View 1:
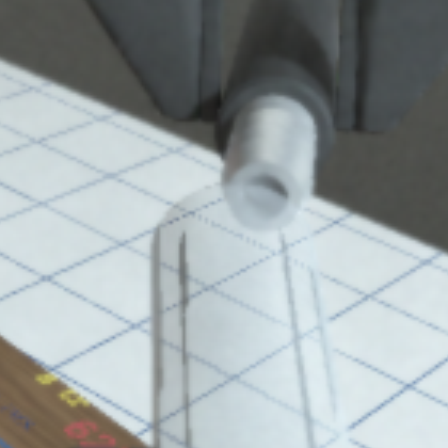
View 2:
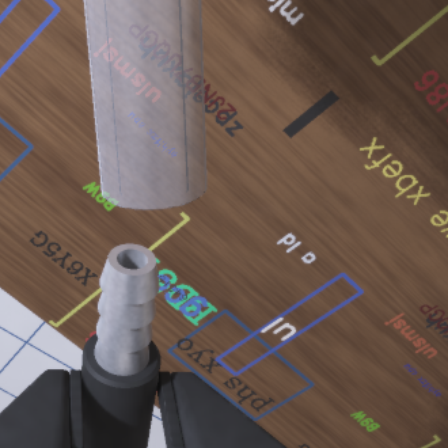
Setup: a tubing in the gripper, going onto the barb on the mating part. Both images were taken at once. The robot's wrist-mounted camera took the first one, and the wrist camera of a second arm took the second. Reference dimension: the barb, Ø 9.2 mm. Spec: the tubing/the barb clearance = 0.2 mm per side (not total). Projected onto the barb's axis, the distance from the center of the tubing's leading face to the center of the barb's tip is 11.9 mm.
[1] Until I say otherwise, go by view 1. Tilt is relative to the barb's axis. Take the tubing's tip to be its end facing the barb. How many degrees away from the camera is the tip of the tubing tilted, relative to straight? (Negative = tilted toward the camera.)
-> -12°

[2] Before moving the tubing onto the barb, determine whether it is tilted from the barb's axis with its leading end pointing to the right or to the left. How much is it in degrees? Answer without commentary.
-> left, 9 degrees

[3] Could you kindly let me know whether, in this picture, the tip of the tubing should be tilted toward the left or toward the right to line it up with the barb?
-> The tip should be tilted toward the right.

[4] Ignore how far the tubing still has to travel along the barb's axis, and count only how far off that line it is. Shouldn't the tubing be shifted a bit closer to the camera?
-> Yes

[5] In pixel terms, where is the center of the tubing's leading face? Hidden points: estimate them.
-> (232, 251)

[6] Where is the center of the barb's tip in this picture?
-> (264, 197)

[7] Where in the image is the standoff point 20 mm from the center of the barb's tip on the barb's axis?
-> (251, 273)

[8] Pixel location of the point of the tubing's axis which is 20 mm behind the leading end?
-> (245, 396)

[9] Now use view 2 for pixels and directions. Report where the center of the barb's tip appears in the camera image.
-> (132, 259)

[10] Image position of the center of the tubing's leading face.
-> (153, 189)

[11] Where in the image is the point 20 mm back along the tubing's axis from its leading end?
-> (145, 47)

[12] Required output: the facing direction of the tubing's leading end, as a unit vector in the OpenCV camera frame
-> [0.10, 0.92, 0.37]

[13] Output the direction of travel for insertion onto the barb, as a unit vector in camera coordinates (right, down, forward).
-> [-0.03, 0.82, 0.57]

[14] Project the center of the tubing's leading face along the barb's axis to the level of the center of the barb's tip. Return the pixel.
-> (145, 254)

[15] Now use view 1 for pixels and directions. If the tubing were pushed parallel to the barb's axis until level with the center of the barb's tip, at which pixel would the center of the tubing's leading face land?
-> (241, 207)

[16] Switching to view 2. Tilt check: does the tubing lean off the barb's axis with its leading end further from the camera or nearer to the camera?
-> nearer

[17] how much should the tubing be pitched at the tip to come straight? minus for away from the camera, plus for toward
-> -12°
